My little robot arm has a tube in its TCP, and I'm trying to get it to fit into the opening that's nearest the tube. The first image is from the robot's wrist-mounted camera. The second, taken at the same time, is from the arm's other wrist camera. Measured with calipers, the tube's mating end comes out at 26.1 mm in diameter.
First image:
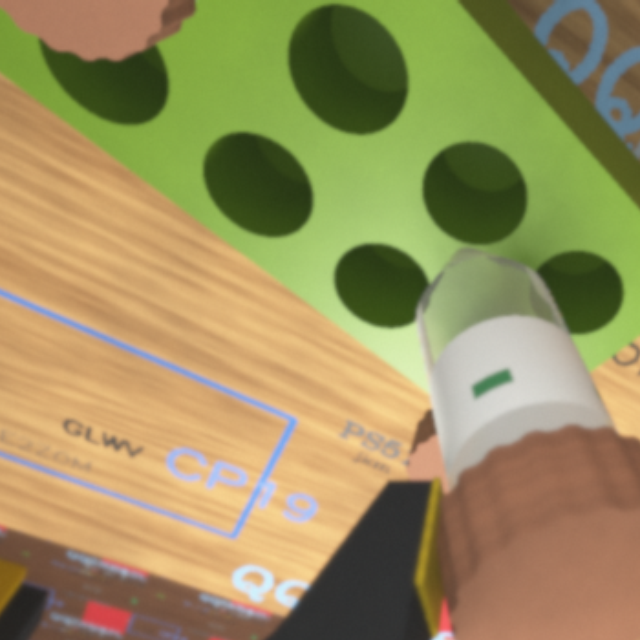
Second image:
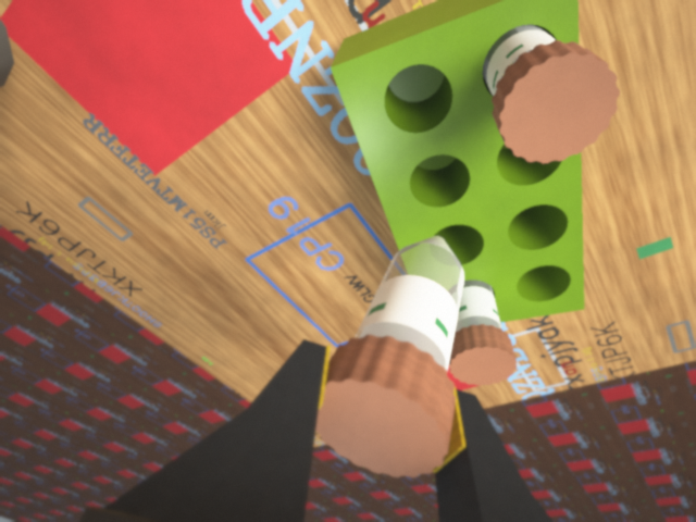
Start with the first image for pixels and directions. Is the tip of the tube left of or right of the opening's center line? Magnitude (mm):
1.6 mm right
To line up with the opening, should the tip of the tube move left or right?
left
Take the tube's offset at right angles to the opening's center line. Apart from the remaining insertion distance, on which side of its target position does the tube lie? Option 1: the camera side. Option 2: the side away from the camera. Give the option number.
1
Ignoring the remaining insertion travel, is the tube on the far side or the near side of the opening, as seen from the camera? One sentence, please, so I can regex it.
It is on the near side.
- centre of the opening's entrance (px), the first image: [475, 195]
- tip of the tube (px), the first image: [465, 261]
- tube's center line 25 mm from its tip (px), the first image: [487, 324]
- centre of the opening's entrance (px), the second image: [439, 182]
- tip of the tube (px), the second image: [436, 243]
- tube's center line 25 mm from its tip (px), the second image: [425, 277]
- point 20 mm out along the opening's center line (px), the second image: [442, 205]
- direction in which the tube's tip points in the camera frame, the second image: [0.33, -0.52, 0.79]
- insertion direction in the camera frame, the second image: [0.10, -0.65, 0.75]
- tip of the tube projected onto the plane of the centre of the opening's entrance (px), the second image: [430, 186]
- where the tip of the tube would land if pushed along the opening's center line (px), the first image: [484, 182]
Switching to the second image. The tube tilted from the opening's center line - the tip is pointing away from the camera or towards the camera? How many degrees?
10° away
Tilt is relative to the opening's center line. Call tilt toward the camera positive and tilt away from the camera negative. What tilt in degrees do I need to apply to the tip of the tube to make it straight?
+10°
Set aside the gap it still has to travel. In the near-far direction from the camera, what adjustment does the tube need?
Move it nearer the camera.
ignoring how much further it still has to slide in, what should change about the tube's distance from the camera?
make it closer
